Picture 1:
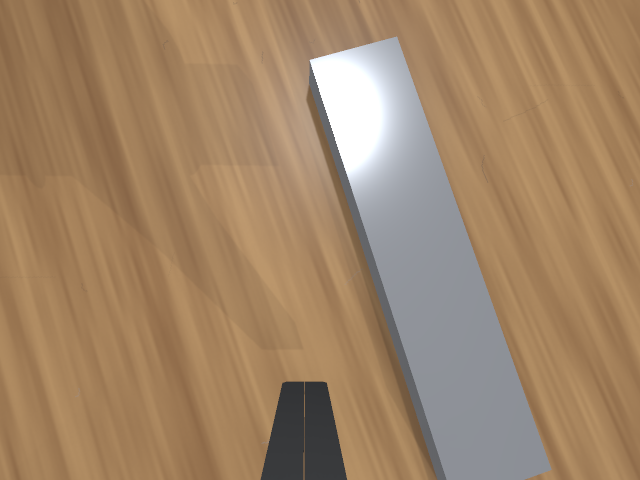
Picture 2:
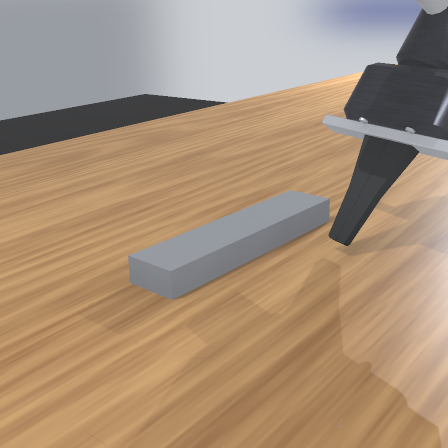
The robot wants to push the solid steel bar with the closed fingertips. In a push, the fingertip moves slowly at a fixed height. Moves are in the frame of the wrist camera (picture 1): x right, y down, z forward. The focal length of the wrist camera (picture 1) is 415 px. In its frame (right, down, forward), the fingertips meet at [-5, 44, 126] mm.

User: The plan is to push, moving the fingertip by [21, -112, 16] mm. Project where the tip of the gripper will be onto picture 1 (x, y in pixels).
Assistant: [368, 43]

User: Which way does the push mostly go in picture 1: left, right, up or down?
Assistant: up

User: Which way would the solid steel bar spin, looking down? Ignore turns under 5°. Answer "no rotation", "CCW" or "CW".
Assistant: CW
